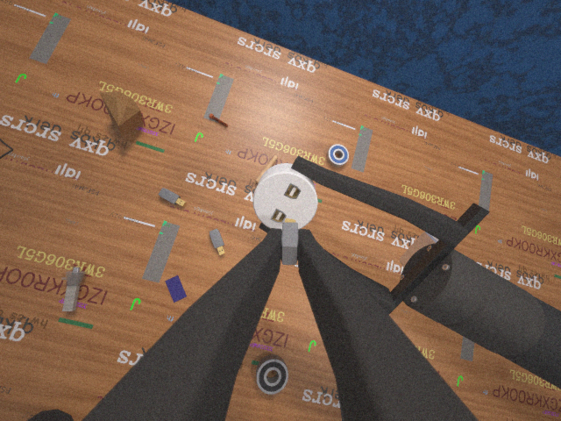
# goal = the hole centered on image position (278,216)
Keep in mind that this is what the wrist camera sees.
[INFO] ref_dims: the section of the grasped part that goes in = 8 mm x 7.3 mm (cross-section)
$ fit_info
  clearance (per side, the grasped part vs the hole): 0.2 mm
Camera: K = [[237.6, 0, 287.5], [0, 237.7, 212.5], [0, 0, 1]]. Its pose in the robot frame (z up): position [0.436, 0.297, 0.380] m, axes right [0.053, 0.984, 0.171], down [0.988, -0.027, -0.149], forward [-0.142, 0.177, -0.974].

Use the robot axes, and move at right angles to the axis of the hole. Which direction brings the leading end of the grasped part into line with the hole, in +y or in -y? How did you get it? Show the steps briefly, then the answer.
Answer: Move right ≈ -8.6 mm, along [0.13, 0.98, 0.15]
Move away from the camera ≈ -1.5 mm, along [0.83, -0.02, -0.55]
y: -8.6 × 0.98 + -1.5 × -0.02 = -8.4 mm
Answer: -y
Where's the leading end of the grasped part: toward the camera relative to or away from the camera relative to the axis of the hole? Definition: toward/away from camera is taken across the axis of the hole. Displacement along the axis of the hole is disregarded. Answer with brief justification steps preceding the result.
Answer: Tip at (290, 223), hole at (278, 216)
Gap along the axis ≈ 6.5 mm
Pushed straight in, it lands at (290, 219)
Its miss has a component of 1.9 px away from the camera
Scale that way ≈ 1.24 px/mm
Offset = 1.9 / 1.24 = 1.5 mm
Answer: away
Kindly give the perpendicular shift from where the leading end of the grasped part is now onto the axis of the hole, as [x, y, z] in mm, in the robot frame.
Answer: [-2.3, -8.4, -0.4]
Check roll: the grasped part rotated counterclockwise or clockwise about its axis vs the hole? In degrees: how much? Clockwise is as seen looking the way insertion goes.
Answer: counterclockwise, 27 degrees
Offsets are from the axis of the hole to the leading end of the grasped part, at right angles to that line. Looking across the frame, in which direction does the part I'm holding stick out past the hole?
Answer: To the right.
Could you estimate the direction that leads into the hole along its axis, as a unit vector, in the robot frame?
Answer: [-0.54, 0.19, -0.82]
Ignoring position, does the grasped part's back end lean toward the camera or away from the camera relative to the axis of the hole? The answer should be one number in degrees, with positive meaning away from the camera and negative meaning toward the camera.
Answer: 0
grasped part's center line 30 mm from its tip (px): (289, 246)
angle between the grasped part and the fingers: 15 degrees
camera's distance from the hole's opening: 17.3 cm
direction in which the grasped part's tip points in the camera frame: [0.02, -0.42, 0.91]
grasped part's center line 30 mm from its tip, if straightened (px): (289, 246)
